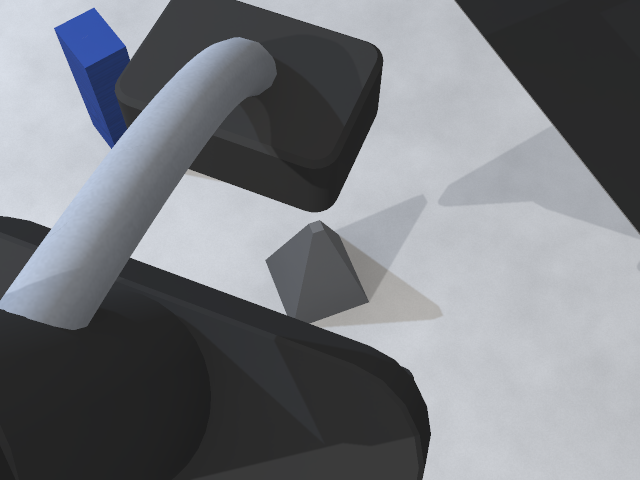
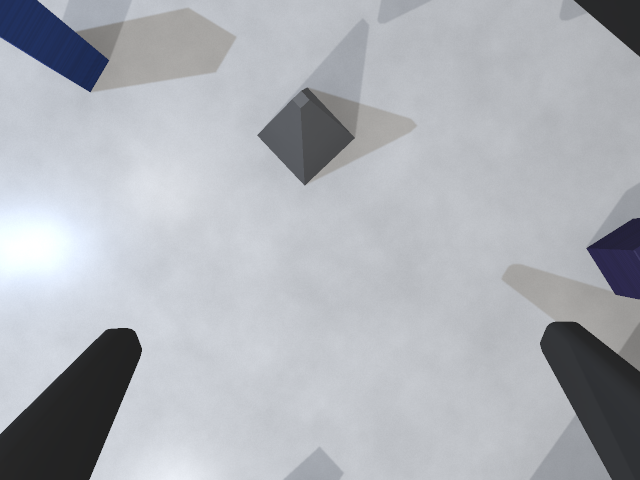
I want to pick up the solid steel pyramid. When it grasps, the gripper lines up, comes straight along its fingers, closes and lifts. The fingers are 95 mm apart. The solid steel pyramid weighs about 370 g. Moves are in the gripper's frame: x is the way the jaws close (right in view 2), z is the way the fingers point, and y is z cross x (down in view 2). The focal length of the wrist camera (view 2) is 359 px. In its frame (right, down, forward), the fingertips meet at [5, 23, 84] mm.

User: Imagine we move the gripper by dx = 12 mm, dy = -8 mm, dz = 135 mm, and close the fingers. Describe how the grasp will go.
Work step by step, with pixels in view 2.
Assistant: Open fingertips: [262, 144] and [435, 142]
Their height above the table: 34 mm
Way in: clear.
The fingers overlap it by 7 mm from their tips.
They only catch its edge, so the first finger pushes it aside.
Answer: A finger catches its edge, and pushes it aside.

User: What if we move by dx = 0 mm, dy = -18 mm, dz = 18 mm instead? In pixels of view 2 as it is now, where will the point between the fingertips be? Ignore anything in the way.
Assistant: [338, 233]

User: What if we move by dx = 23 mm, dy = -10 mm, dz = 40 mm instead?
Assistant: [405, 219]

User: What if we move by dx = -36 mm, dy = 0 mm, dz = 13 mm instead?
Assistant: [203, 303]

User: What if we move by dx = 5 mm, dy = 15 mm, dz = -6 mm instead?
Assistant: [363, 399]

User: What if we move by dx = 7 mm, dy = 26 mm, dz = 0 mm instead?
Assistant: [366, 406]

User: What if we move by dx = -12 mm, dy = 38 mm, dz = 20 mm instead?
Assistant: [298, 376]

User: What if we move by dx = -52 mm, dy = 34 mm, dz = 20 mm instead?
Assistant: [180, 371]

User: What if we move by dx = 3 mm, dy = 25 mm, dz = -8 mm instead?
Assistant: [352, 435]
